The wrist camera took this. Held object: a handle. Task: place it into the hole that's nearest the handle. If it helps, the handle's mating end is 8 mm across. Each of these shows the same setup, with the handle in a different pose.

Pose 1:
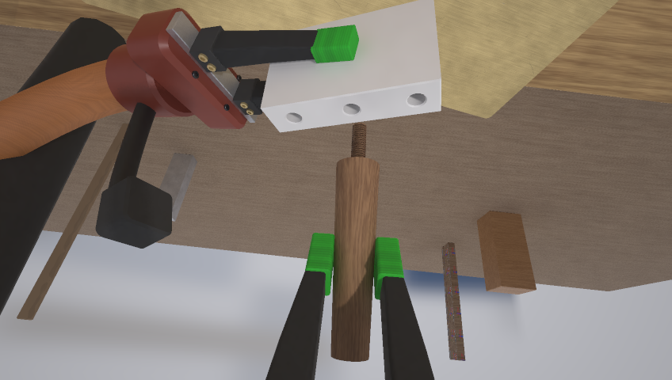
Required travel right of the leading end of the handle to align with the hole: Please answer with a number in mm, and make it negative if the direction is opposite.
-5

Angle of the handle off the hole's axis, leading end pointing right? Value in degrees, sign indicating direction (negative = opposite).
0

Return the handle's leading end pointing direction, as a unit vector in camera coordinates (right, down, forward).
[0.06, -0.95, 0.30]

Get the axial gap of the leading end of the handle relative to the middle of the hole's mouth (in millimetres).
11 mm

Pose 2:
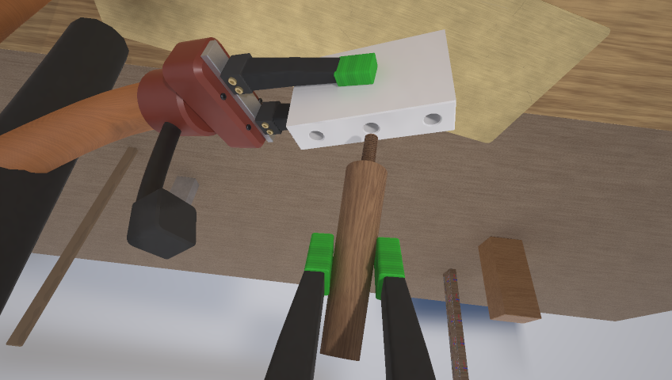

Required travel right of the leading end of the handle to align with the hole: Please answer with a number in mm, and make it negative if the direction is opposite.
0

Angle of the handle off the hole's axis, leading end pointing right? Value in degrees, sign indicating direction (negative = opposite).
+6

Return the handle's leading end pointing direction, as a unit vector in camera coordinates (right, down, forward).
[0.17, -0.88, 0.45]

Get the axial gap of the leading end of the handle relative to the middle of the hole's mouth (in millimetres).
10 mm

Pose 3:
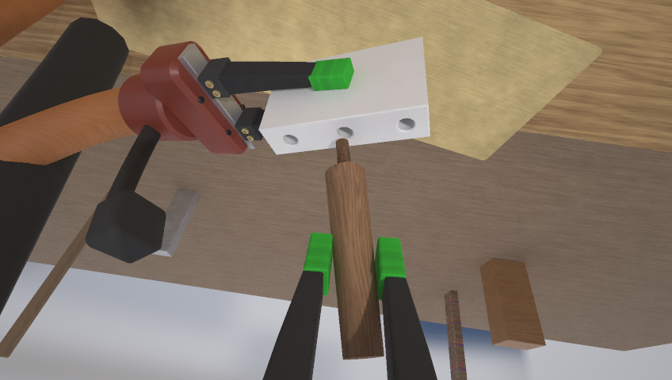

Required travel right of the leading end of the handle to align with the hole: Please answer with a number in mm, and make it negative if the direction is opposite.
+1

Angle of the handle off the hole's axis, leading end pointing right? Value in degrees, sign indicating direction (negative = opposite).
-10

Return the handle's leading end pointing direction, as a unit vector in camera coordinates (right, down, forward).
[-0.07, -0.85, 0.53]

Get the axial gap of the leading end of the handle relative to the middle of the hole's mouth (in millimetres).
3 mm

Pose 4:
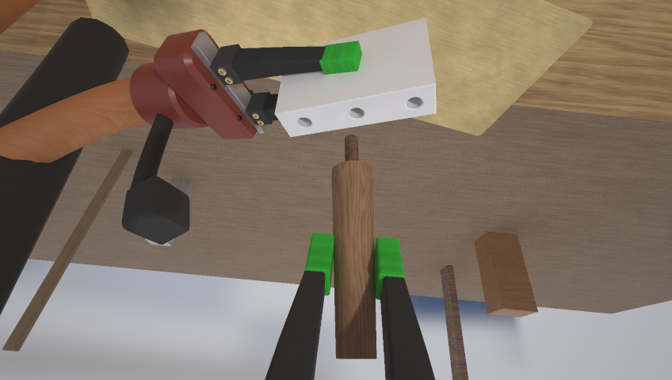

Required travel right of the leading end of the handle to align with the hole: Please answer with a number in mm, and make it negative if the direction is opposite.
+3

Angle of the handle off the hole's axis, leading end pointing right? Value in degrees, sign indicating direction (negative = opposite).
-3

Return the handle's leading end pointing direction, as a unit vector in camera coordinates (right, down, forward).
[0.00, -0.88, 0.48]

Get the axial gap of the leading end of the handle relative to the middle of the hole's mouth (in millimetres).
22 mm

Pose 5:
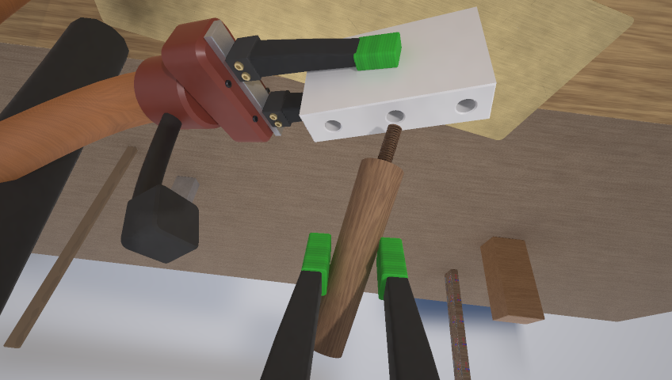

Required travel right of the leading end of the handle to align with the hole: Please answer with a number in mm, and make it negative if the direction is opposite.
0

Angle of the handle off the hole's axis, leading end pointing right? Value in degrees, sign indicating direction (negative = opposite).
+17

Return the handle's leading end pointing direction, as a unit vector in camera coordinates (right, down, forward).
[0.32, -0.92, 0.22]

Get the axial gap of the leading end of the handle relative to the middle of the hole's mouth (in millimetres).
8 mm

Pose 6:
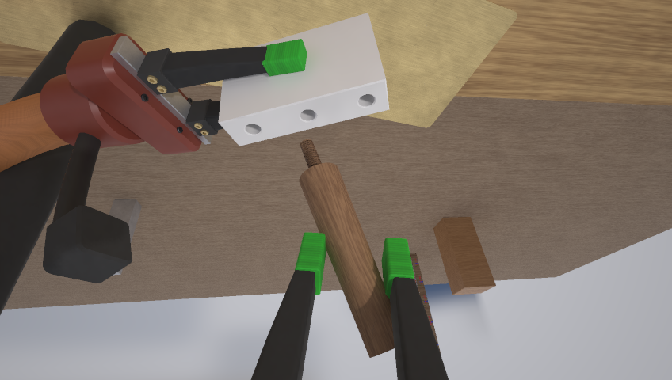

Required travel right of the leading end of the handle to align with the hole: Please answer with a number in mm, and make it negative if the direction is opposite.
+2

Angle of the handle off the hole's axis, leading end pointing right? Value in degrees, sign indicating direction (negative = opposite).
-14

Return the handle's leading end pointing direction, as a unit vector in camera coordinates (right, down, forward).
[-0.34, -0.82, 0.45]

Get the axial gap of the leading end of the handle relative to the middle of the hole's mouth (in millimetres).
17 mm

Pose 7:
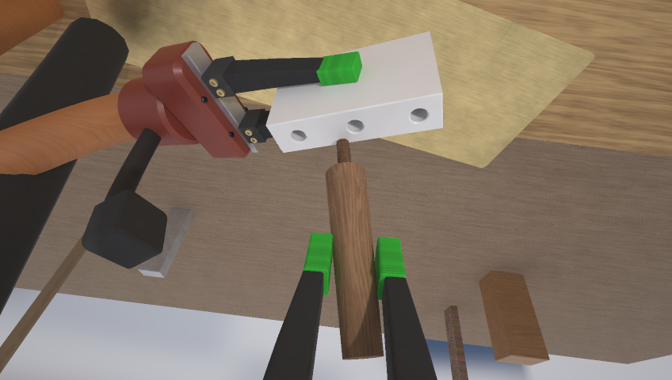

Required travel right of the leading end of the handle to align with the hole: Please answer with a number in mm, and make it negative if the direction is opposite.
+7

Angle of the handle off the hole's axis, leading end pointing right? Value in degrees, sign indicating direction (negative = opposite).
-8

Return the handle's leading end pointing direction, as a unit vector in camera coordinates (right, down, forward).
[-0.06, -0.85, 0.53]

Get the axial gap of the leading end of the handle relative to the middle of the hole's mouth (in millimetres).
3 mm

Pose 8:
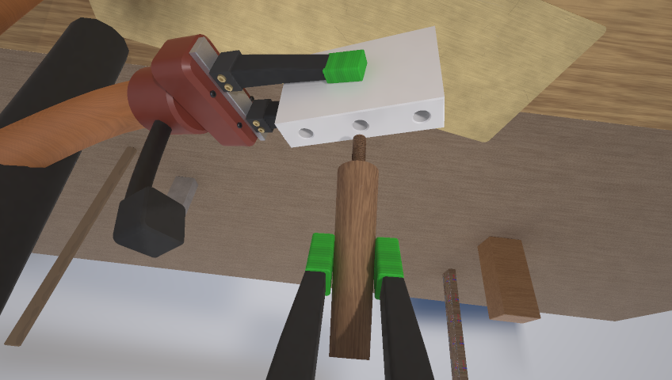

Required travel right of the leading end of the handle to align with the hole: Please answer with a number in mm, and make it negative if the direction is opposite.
0

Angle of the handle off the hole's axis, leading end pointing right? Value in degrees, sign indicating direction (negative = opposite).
0

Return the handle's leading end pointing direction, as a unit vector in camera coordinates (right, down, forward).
[0.07, -0.88, 0.48]

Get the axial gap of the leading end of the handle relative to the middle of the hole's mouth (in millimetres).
9 mm
